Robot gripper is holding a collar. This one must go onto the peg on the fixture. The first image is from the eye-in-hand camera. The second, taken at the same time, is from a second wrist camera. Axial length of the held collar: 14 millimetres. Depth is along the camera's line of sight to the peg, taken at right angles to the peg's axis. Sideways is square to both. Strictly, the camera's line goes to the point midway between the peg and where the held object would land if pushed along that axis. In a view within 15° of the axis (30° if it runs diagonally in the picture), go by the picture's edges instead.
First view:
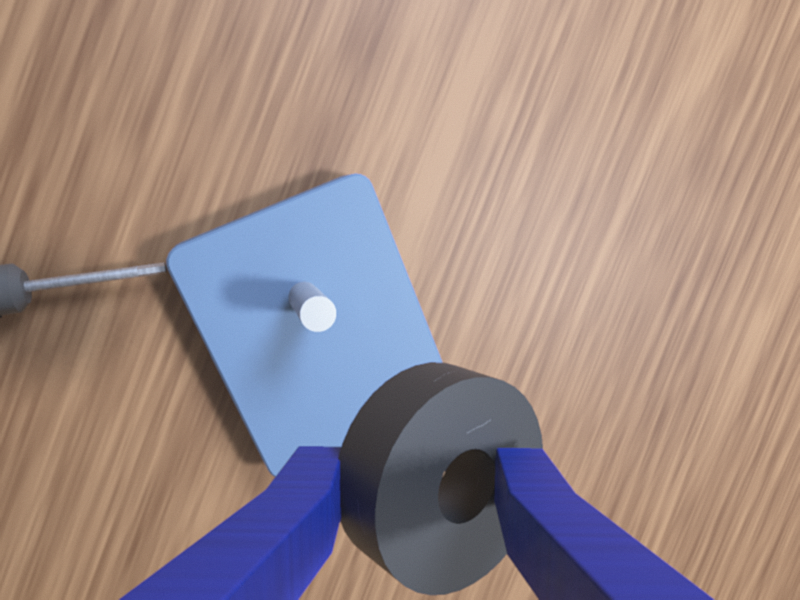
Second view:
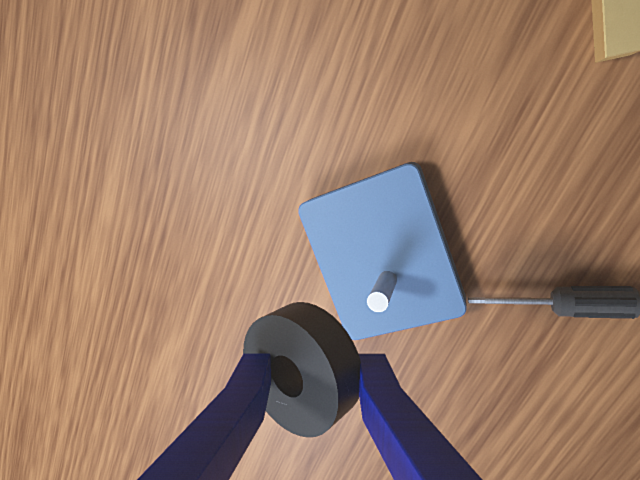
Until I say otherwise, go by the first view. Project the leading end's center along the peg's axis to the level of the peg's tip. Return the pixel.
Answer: x=342, y=357

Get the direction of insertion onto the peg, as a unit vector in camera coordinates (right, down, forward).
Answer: [-0.27, -0.16, 0.95]

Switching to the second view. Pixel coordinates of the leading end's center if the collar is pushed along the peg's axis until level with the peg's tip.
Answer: x=364, y=275

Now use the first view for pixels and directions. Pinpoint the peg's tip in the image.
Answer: x=318, y=314

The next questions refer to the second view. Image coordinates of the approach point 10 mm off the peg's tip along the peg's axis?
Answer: x=374, y=309

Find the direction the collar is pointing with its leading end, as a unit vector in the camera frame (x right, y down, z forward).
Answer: [0.62, -0.20, 0.76]

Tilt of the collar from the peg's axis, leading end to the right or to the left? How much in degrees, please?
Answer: right, 19°

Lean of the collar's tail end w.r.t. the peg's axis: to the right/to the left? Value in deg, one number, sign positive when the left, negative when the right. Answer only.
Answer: 19

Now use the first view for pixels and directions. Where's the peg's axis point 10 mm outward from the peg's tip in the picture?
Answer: x=322, y=319

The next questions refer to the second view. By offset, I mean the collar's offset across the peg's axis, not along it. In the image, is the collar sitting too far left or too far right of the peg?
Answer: Left

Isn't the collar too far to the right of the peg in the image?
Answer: No

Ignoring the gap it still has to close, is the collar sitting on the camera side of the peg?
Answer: Yes

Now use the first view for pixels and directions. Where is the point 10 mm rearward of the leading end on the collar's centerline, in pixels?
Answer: x=453, y=478

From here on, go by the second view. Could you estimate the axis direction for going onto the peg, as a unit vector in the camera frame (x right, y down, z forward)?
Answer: [0.30, -0.24, 0.92]

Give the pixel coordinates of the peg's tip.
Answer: x=377, y=302

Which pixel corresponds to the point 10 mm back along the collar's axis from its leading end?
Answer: x=294, y=371

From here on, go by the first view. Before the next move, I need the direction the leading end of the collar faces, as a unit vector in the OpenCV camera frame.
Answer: [-0.60, -0.13, 0.79]

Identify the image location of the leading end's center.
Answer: x=422, y=462

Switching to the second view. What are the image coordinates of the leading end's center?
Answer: x=313, y=358
